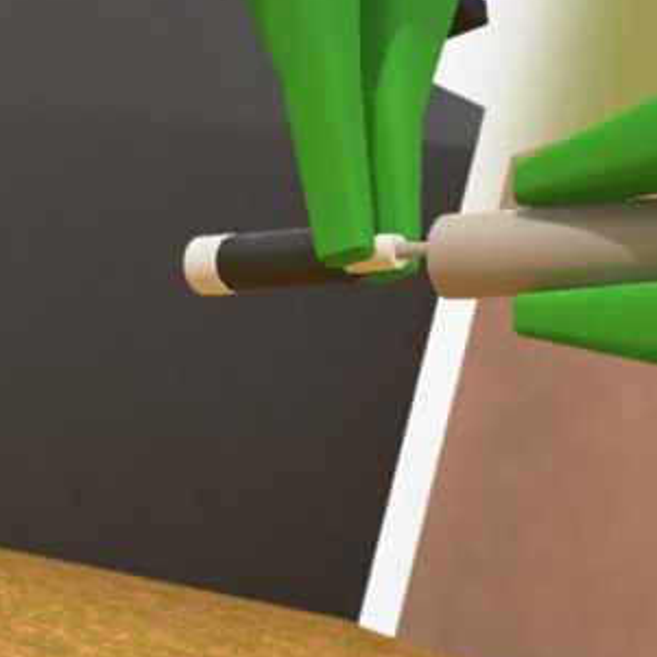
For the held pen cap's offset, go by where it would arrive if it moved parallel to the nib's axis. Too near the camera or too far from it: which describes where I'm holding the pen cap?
Too near the camera.

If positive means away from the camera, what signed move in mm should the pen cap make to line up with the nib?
+40 mm

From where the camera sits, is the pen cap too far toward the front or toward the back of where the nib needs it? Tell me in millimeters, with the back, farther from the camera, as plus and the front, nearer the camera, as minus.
-40 mm

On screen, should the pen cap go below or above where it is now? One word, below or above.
above

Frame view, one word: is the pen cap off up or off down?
down
